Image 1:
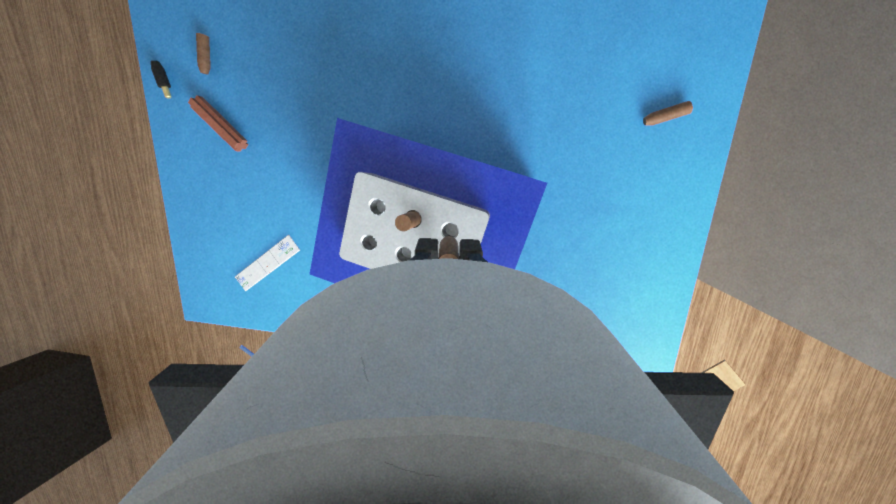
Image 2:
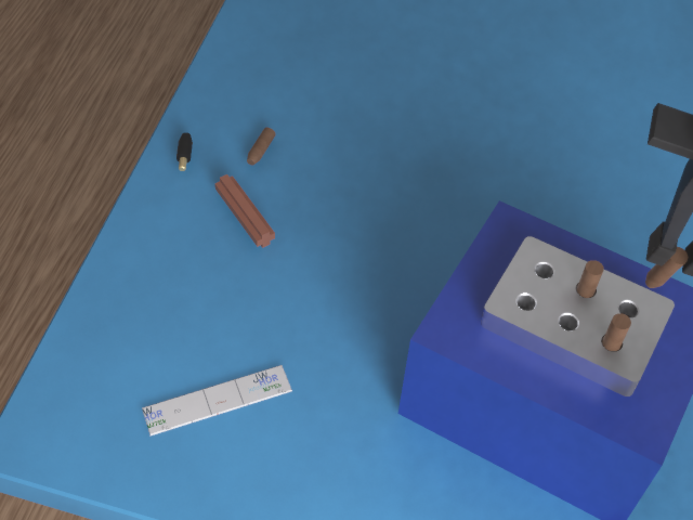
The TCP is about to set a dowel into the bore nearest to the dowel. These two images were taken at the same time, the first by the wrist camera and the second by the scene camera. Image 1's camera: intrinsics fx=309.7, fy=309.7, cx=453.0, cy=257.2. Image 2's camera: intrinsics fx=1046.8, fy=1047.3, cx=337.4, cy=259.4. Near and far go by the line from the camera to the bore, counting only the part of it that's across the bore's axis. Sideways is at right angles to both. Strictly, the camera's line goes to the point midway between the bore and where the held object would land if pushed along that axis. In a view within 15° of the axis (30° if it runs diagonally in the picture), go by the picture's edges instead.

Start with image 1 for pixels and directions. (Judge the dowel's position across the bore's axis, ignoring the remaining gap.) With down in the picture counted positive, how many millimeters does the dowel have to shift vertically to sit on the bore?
-1 mm

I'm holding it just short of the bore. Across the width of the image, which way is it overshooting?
To the right.

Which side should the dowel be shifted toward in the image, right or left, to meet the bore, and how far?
Left, 5 mm

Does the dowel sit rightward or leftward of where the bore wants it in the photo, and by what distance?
Rightward, 5 mm

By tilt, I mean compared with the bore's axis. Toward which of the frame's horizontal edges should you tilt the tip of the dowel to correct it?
Toward the bottom edge

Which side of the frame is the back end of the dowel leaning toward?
Right

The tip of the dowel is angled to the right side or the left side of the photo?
It is angled to the left side.
